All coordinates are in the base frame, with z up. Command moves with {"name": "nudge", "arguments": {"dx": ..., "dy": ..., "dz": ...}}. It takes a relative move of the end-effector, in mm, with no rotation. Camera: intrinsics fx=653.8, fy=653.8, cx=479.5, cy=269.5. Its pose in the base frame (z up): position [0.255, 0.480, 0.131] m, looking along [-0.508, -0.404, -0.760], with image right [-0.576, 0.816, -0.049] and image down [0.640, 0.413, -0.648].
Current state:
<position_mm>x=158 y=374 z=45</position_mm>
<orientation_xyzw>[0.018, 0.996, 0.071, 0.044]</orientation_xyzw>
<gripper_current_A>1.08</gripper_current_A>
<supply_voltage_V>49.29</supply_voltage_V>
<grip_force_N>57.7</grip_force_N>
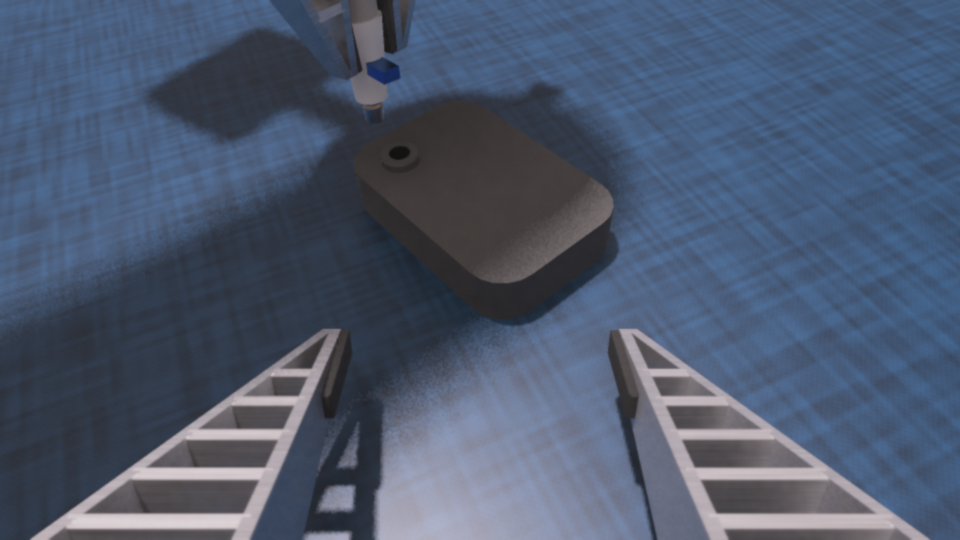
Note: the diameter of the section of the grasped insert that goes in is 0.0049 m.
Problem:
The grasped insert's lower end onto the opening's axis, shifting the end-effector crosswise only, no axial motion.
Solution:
{"name": "nudge", "arguments": {"dx": 0, "dy": 7, "dz": 0}}
